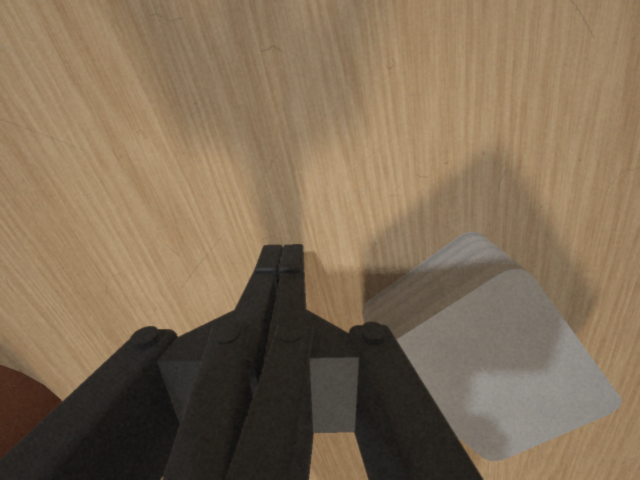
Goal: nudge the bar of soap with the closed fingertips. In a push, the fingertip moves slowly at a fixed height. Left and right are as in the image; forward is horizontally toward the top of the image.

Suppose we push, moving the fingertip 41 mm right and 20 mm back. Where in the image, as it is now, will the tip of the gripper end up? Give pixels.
[404, 324]

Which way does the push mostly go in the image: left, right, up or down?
right

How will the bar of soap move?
It slides along with almost no turn.

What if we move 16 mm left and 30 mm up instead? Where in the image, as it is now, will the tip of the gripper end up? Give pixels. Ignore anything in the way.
[204, 348]

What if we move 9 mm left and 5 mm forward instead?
[257, 264]
